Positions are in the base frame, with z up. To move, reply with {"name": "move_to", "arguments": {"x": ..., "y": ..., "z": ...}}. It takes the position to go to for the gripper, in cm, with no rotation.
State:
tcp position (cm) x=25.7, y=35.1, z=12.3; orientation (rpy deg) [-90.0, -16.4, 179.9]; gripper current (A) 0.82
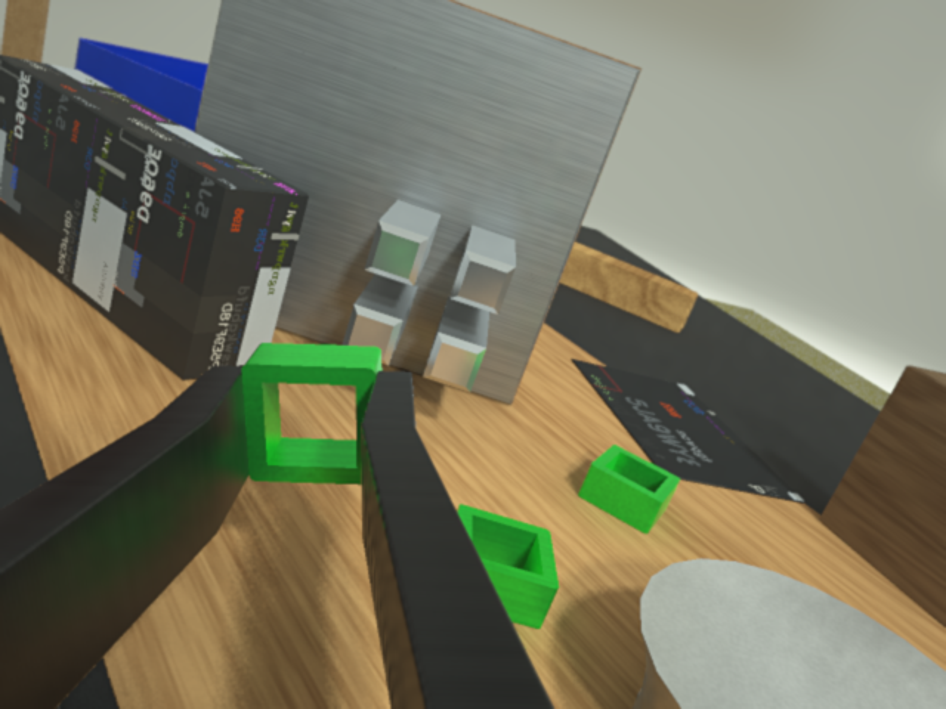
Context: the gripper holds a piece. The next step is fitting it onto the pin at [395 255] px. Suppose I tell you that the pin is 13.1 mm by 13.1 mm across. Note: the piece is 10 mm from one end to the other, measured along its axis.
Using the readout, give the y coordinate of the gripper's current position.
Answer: 35.1 cm

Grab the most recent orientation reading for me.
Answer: [-90.0, -16.4, 179.9]

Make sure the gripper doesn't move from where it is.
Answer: {"name": "move_to", "arguments": {"x": 25.7, "y": 35.1, "z": 12.3}}
